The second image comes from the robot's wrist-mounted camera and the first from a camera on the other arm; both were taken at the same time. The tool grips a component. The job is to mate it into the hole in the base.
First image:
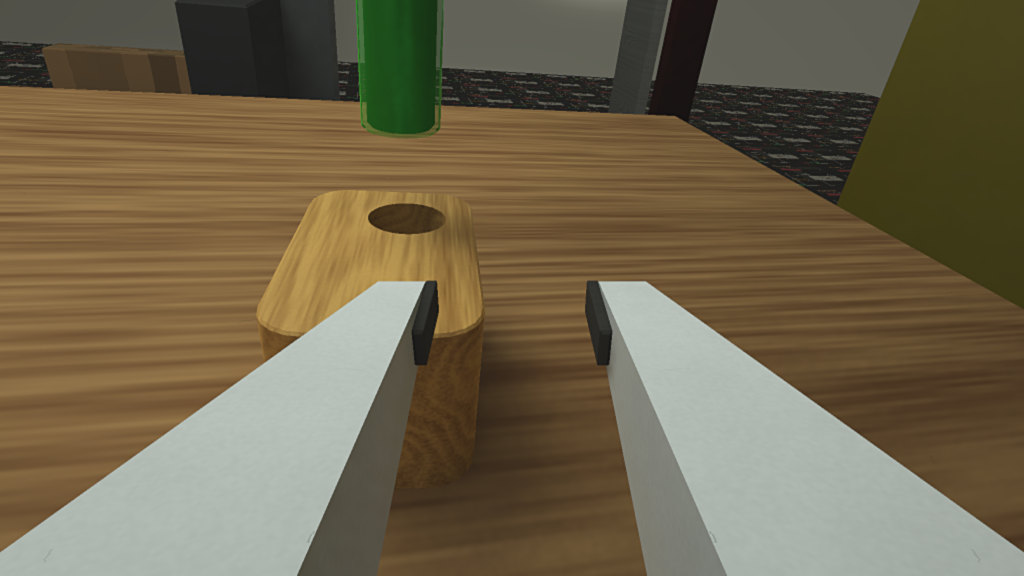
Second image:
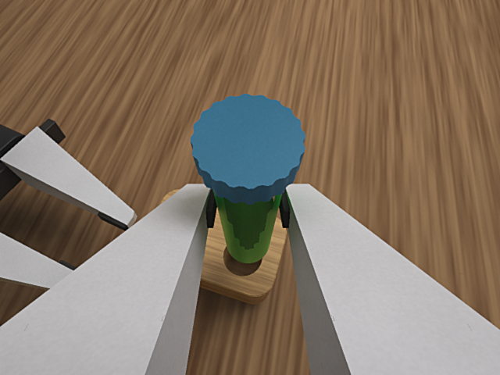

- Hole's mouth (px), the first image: [407, 217]
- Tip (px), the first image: [401, 128]
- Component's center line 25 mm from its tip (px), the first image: [400, 28]
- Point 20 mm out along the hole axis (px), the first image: [407, 150]
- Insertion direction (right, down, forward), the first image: [-0.09, 0.86, 0.50]
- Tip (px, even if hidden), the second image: [248, 242]
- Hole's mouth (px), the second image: [242, 255]
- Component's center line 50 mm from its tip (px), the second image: [248, 201]
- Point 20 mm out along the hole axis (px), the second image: [242, 246]
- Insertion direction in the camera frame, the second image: [0.00, 0.45, 0.90]
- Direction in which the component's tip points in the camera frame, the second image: [0.00, 0.45, 0.90]
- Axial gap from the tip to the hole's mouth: 25.2 mm
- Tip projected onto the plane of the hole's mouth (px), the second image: [248, 254]
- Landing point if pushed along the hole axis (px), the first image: [401, 214]
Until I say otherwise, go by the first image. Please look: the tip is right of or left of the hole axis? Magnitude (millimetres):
Left, 1.6 mm
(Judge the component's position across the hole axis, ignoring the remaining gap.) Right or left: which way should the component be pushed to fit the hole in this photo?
It should be pushed to the right.
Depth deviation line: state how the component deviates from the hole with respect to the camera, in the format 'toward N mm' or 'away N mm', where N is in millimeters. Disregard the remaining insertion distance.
away 2.6 mm
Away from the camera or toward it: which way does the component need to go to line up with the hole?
toward
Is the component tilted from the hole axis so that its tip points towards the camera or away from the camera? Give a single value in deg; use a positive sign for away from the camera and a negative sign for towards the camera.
0
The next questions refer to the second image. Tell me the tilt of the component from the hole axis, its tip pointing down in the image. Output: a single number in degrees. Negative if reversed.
0
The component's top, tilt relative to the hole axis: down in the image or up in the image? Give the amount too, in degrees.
0 degrees
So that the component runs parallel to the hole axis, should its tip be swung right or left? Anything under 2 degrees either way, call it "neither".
neither
